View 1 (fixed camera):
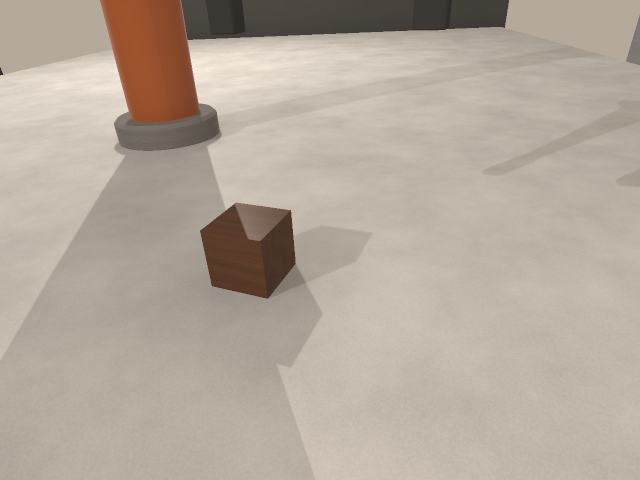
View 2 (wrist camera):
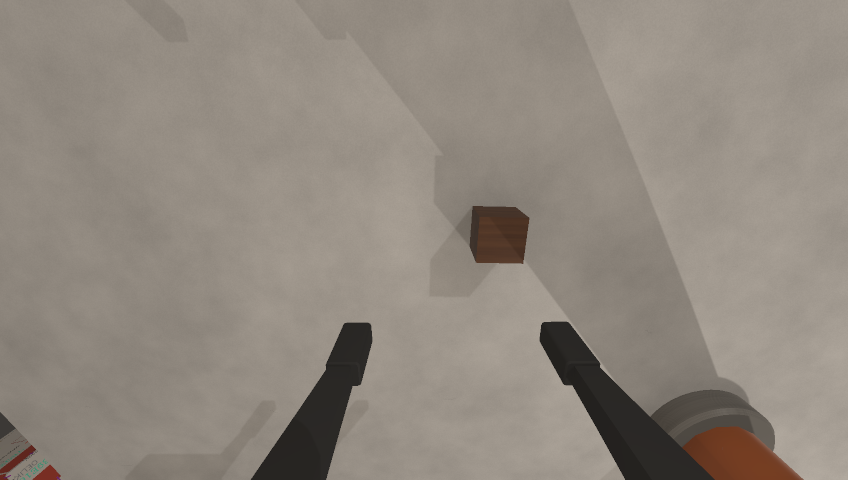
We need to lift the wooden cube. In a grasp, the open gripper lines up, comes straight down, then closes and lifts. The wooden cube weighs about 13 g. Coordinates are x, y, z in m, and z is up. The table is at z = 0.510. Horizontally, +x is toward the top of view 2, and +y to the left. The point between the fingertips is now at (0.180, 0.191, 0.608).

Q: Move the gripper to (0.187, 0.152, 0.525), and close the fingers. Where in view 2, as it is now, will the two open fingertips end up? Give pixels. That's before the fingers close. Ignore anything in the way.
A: (457, 241) and (556, 240)

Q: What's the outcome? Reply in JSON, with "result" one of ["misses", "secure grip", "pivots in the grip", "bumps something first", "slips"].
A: {"result": "secure grip"}

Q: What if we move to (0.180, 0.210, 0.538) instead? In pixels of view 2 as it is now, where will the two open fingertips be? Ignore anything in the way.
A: (359, 259) and (463, 258)

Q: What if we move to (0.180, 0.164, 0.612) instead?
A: (447, 340) and (623, 340)
